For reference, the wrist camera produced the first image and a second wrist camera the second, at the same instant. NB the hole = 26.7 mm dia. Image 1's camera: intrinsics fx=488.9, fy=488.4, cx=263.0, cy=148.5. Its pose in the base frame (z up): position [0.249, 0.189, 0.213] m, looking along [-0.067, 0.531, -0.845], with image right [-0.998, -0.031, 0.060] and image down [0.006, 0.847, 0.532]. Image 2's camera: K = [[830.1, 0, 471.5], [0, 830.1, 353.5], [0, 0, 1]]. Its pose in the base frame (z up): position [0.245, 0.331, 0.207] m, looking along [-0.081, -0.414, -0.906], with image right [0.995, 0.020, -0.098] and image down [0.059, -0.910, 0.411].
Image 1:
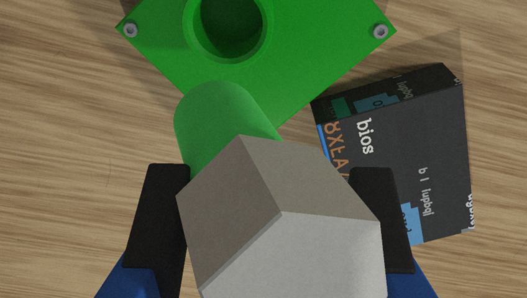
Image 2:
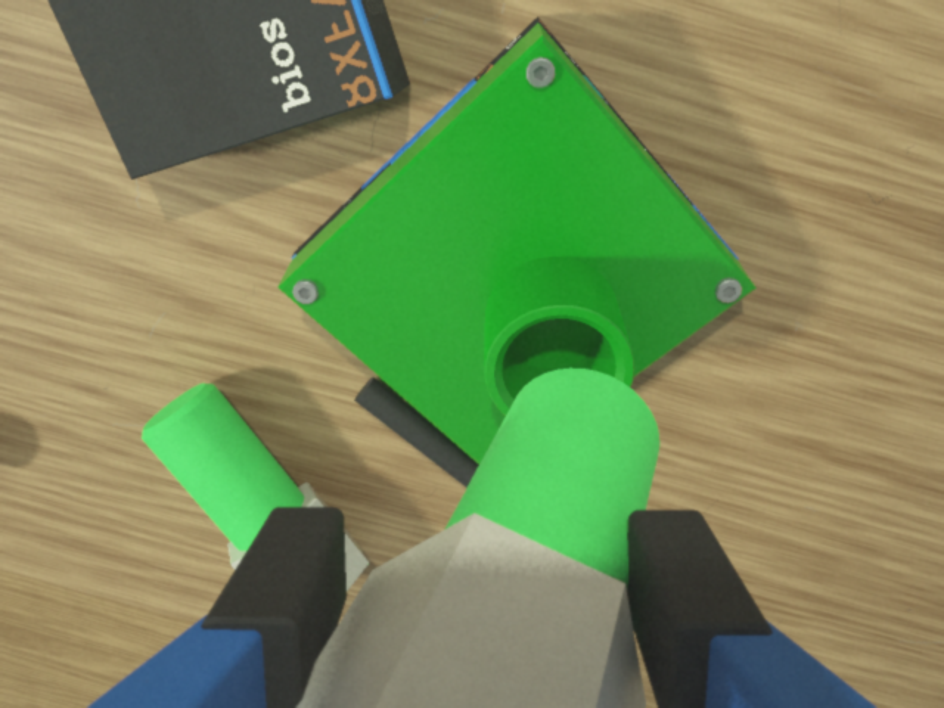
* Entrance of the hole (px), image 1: [227, 25]
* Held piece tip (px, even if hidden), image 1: [215, 118]
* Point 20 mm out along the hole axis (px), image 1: [222, 39]
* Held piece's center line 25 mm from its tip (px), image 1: [233, 156]
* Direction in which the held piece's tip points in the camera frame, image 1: [-0.28, -0.45, 0.85]
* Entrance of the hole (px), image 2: [559, 373]
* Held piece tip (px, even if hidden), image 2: [584, 429]
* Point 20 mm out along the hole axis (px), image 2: [566, 421]
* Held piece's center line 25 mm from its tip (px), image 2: [550, 519]
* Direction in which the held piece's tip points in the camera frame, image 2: [0.32, -0.45, 0.83]
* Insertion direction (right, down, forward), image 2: [0.02, -0.49, 0.87]
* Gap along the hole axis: 48 mm
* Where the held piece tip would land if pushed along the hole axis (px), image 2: [562, 306]
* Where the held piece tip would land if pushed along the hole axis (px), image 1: [228, 69]

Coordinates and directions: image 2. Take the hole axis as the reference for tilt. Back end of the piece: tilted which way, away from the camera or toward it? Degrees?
Toward the camera, 4.2°

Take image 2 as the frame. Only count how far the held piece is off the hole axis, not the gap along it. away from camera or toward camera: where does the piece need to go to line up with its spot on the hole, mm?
away from camera, 17 mm

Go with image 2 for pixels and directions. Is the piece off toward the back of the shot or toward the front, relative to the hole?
Toward the front

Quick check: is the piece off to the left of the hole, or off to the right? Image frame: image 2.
It's off to the right.

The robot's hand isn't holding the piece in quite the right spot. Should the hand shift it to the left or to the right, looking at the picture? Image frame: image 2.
It should shift it to the left.

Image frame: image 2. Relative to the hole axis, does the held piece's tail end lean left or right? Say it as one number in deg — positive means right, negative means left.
-16.9

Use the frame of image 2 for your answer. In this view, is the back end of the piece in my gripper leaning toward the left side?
Yes
